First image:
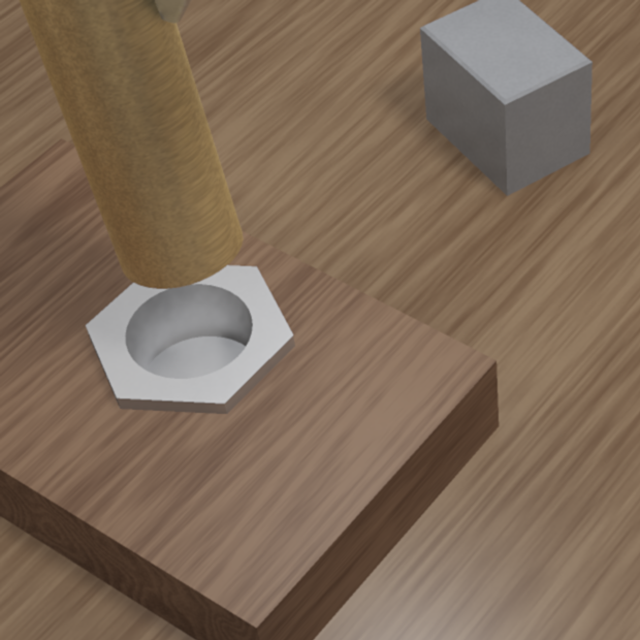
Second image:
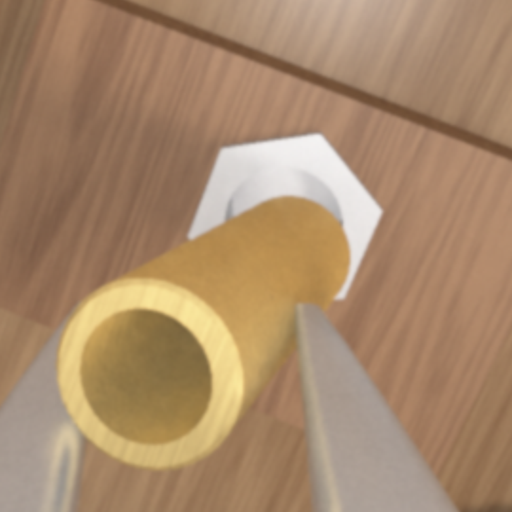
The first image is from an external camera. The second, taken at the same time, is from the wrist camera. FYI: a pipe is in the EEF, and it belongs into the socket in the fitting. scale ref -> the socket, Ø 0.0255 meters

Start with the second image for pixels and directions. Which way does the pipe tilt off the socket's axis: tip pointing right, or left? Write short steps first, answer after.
Tip at (290, 255)
50 mm back along its center line: (219, 315)
If it were straight, that would be at (272, 354)
The difference has a component of 59.5 px left
At about 6.81 px/mm, that's 59.5 / 6.81 = 8.7 mm
Its tail end leans asin(8.7 / 50) = 10° that way, so its tip points right
=> right
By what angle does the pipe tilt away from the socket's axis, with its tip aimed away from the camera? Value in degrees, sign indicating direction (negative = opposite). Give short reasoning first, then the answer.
Tip at (290, 255)
50 mm back along its center line: (219, 315)
If it were straight, that would be at (272, 354)
The difference has a component of 24.9 px toward the camera
At about 6.33 px/mm, that's 24.9 / 6.33 = 3.9 mm
Its tail end leans asin(3.9 / 50) = 4° that way, so its tip points away from the camera
=> 4
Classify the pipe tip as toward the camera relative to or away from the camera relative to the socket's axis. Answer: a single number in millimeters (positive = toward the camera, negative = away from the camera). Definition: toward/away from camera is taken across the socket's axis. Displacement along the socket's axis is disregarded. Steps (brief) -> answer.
The second image: tip at (290, 255), socket at (283, 224)
The first image: tip at (182, 249), socket at (189, 330)
Let g be the gap along the axis, d the offset away from the second image's camera, and s the offset to the right in the second image
s ≈ 2.6 mm
In the second image it looks 5.7 mm out along the axis: 0.27 g + 0.96 d - 0.02 s = 5.7
In the first image it looks 15.2 mm out along the axis: 0.68 g - 0.55 d - 0.48 s = 15.2
Solving: g = 23.7 mm, d = -0.7 mm
=> 0.7
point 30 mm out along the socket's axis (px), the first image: (162, 223)
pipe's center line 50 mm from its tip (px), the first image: (101, 17)
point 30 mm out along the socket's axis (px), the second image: (273, 265)
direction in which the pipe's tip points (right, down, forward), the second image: [0.30, -0.15, 0.94]
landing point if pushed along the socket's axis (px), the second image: (295, 224)
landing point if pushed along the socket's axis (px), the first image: (201, 332)
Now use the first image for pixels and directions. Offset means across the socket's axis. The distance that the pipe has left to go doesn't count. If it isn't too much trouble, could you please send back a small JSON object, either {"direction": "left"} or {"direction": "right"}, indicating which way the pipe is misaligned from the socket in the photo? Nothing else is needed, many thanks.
{"direction": "right"}
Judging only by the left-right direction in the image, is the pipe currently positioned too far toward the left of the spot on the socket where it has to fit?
No
